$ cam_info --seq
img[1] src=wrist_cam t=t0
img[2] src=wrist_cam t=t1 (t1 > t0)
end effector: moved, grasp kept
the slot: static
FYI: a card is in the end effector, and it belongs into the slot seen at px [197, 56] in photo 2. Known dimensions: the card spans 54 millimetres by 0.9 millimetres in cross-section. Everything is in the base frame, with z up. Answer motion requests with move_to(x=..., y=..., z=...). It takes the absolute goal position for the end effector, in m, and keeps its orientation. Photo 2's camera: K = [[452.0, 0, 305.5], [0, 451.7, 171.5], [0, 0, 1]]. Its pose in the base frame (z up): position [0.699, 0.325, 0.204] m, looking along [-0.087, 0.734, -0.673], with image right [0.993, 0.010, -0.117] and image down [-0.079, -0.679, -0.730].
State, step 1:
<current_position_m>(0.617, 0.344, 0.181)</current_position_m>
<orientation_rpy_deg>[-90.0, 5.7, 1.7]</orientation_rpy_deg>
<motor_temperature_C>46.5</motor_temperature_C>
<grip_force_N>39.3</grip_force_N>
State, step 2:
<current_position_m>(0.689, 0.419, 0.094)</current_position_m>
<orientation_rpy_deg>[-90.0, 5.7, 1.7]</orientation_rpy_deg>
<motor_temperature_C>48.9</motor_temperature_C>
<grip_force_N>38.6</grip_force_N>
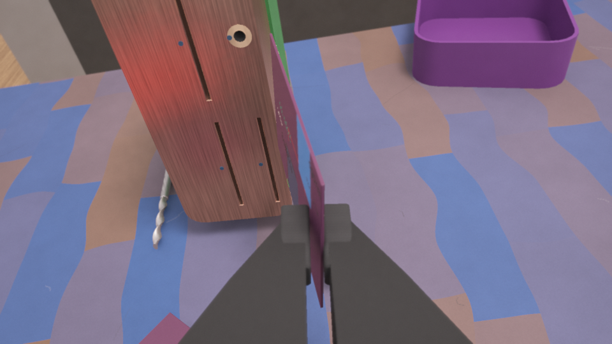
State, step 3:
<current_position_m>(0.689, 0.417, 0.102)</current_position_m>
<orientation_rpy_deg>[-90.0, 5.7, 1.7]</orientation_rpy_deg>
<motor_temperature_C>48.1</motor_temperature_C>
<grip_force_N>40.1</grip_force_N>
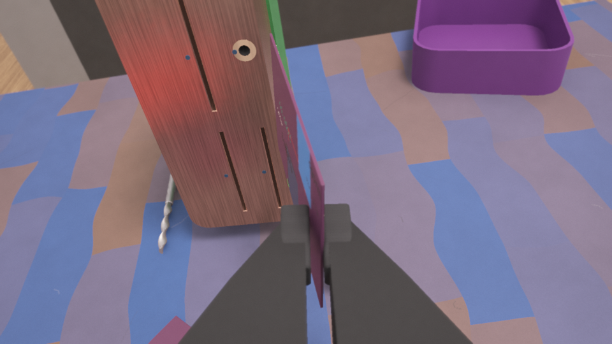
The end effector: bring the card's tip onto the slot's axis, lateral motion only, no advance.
move_to(x=0.659, y=0.416, z=0.119)

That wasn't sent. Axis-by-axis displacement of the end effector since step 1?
(0.072, 0.073, -0.079)

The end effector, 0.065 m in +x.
move_to(x=0.754, y=0.417, z=0.102)
